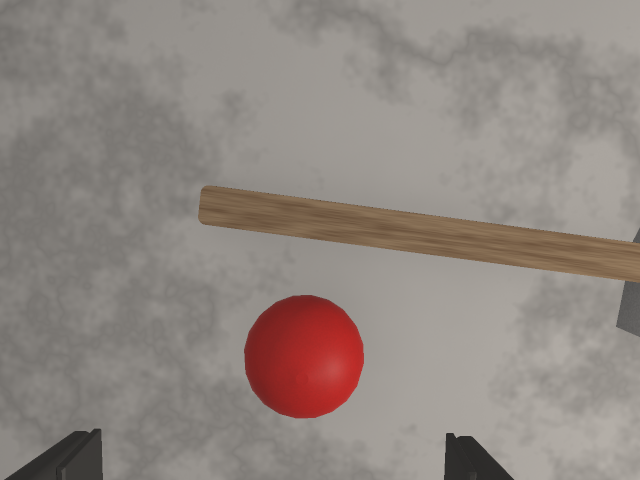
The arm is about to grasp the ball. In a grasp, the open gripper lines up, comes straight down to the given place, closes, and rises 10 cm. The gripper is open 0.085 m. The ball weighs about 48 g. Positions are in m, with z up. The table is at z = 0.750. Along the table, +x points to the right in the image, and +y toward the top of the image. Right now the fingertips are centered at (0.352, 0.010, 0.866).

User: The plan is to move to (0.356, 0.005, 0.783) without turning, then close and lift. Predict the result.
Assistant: It's held firmly, and lifts cleanly.
